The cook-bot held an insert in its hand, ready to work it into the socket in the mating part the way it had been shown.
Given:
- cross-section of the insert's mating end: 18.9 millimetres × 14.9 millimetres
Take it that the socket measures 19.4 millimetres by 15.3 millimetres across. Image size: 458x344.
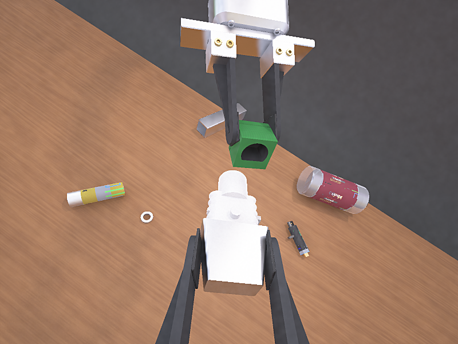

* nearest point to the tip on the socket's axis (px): [259, 167]
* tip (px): [232, 180]

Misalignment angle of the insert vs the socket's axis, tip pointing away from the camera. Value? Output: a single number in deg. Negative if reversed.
5

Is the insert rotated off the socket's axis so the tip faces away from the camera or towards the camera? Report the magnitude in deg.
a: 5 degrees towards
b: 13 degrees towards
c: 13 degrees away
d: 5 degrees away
d
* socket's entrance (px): [254, 154]
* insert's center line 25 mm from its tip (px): [232, 209]

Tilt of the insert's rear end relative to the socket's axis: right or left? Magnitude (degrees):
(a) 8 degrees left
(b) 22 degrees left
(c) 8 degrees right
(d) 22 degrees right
a

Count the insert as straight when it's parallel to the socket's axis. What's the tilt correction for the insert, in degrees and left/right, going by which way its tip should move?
8° left
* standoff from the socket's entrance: 13 mm

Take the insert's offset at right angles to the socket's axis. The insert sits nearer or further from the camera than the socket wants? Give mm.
Further, 5 mm.

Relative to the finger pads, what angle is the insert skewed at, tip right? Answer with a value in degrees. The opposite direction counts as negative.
0
